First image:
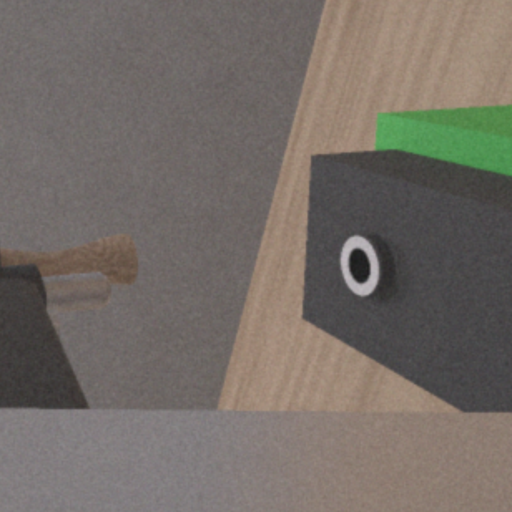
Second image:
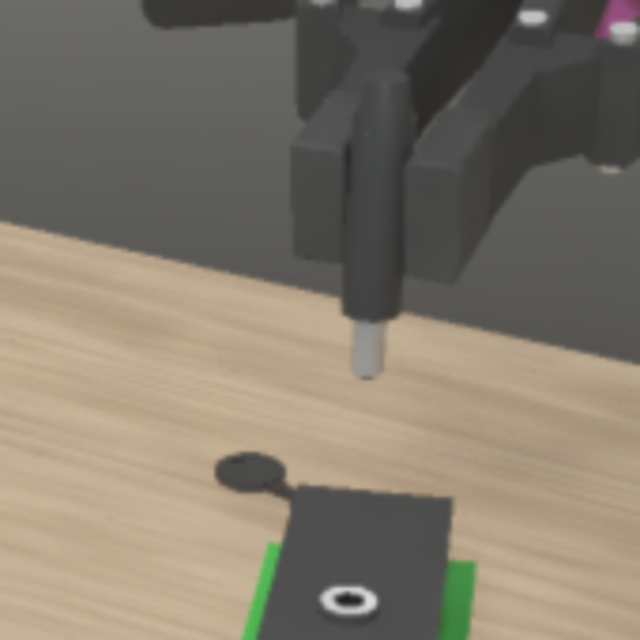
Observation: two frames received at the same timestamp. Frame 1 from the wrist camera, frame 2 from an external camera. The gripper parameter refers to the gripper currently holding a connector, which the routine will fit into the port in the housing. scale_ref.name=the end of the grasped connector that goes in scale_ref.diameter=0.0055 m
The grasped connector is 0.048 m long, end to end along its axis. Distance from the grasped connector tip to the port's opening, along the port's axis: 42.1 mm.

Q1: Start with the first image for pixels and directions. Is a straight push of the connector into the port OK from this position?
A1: Yes. It's lined up and straight, so push it straight in.
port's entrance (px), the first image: (359, 265)
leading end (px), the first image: (106, 289)
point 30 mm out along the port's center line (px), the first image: (181, 282)
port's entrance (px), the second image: (349, 600)
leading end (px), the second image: (366, 374)
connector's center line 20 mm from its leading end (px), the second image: (374, 256)
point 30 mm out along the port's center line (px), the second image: (360, 442)
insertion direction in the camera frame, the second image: [-0.01, 0.82, 0.58]
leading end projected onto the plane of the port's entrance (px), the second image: (349, 600)
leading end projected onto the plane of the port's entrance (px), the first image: (359, 266)
